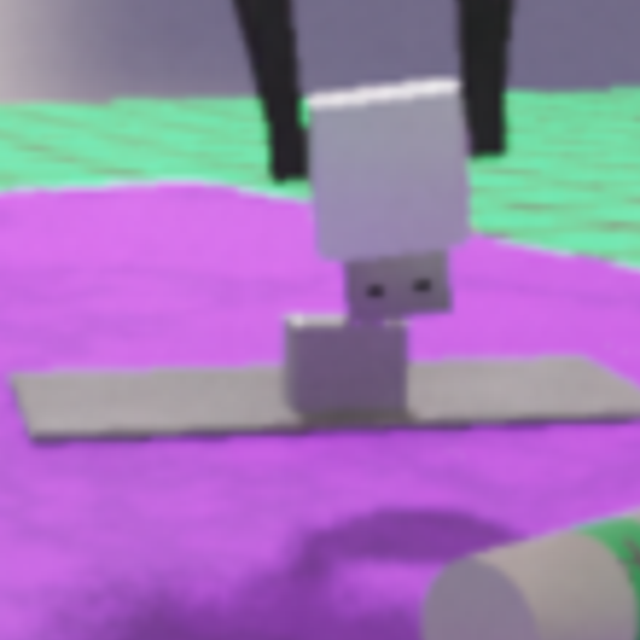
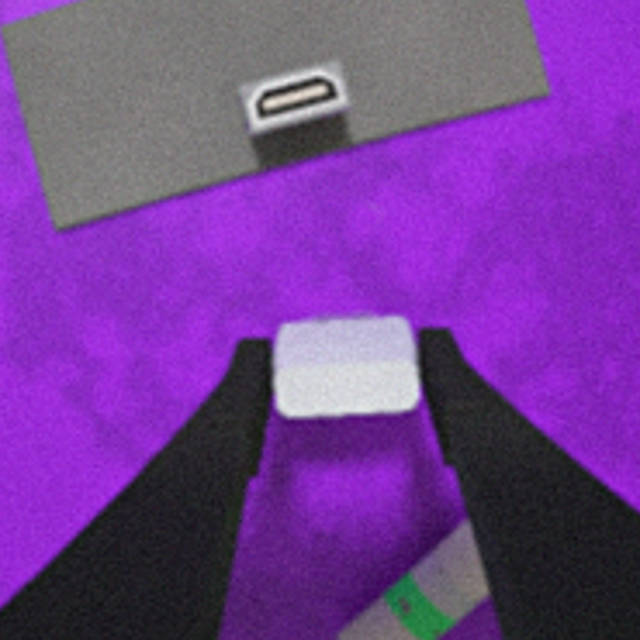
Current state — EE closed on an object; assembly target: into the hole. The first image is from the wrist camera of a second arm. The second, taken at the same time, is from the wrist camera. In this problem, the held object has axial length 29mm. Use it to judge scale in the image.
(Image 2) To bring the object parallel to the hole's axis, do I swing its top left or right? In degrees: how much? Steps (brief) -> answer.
Tip at [343, 325]
20 mm back along its center line: [345, 366]
If it were straight, that would be at [363, 352]
The difference has a component of 16.9 px left
At about 7.02 px/mm, that's 16.9 / 7.02 = 2.4 mm
Its top leans asin(2.4 / 20) = 7° that way, so its tip points right
So: 7 degrees right
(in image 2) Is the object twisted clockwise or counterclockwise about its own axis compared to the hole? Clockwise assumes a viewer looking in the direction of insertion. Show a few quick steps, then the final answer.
Across its tip, its midline runs from [301, 327] to [385, 322]
Matched to the hole, that would run from [302, 335] to [384, 314]
So it's rolled about 11° clockwise
So: Clockwise
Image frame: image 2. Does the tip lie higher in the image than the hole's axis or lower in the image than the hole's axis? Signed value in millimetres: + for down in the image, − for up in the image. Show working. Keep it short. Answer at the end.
Tip at [343, 325], hole at [295, 96]
Gap along the axis ≈ 7.8 mm
Pushed straight in, it lands at [337, 316]
Its miss has a component of 222.2 px down in the image
Scale that way ≈ 5.76 px/mm
Offset = 222.2 / 5.76 = 38.6 mm
So: 38.6
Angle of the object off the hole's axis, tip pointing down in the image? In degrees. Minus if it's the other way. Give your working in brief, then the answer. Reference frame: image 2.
Tip at [343, 325]
20 mm back along its center line: [345, 366]
If it were straight, that would be at [363, 352]
The difference has a component of 13.9 px down in the image
At about 6.85 px/mm, that's 13.9 / 6.85 = 2.0 mm
Its top leans asin(2.0 / 20) = 6° that way, so its tip points up in the image
So: -6
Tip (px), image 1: [398, 315]
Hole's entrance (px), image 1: [346, 318]
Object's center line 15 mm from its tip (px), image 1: [390, 202]
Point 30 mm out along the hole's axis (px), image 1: [354, 116]
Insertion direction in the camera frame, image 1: [-0.01, 0.94, 0.35]
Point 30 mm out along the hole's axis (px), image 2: [313, 73]
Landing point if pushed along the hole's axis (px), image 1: [395, 373]
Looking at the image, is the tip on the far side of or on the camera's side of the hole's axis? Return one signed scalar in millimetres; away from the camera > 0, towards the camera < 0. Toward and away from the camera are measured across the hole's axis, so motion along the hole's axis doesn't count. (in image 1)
-38.5
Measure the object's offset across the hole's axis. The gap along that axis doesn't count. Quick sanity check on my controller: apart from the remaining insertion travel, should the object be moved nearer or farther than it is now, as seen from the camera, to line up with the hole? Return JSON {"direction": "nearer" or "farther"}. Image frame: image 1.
{"direction": "farther"}
